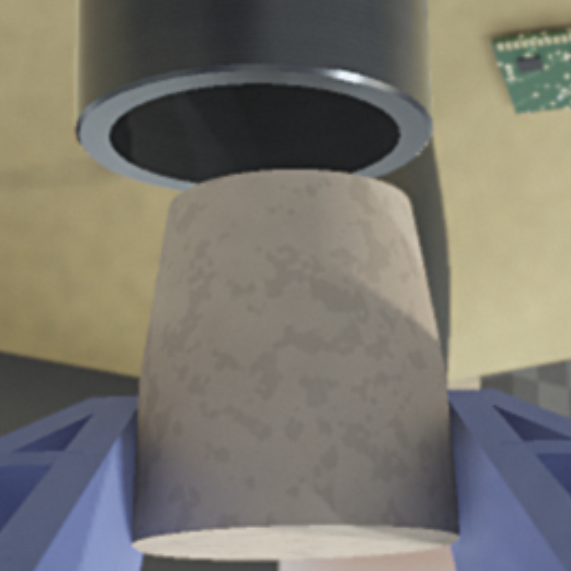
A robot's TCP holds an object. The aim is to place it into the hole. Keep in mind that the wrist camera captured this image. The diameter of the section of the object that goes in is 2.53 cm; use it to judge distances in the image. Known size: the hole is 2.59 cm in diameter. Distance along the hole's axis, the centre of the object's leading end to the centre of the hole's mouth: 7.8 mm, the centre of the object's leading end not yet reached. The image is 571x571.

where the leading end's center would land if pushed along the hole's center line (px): (287, 124)
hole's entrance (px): (255, 140)
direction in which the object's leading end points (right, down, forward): [-0.03, -0.98, 0.22]
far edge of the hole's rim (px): (257, 187)
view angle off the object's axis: 72.0 degrees
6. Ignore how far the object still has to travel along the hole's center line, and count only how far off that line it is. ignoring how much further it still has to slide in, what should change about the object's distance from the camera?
make it farther
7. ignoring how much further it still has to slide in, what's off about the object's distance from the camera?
it's too close
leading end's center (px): (289, 210)
